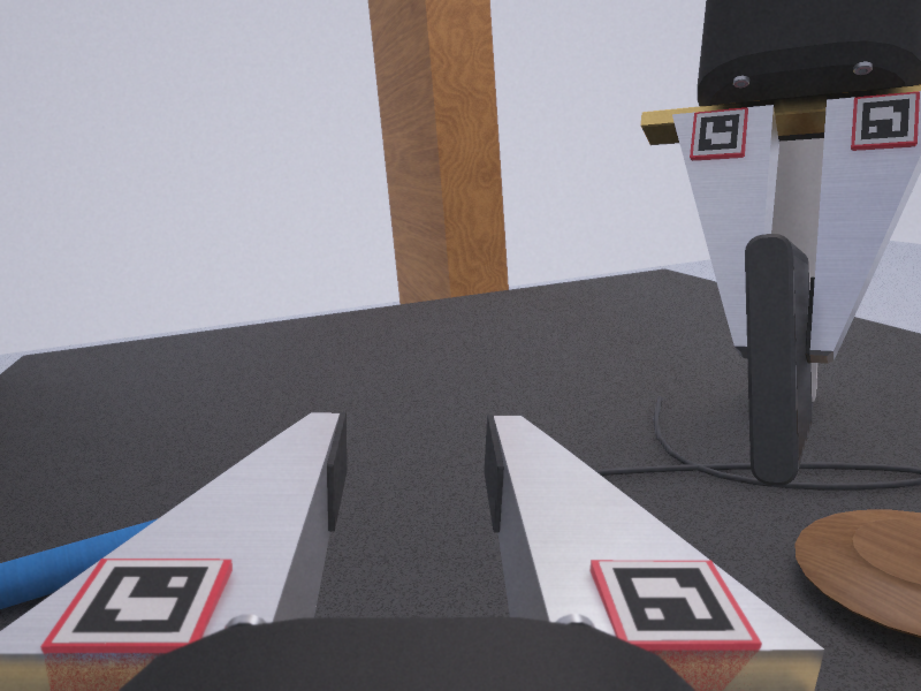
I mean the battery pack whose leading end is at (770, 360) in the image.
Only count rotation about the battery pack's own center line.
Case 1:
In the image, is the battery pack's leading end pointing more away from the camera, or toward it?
toward

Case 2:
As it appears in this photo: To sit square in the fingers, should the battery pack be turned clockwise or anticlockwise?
clockwise

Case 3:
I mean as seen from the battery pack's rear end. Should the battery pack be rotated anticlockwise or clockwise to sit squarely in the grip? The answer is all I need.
anticlockwise

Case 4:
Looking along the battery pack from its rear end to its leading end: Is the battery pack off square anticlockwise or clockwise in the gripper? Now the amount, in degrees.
clockwise, 4°

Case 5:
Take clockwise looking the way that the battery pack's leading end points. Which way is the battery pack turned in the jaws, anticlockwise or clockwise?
clockwise
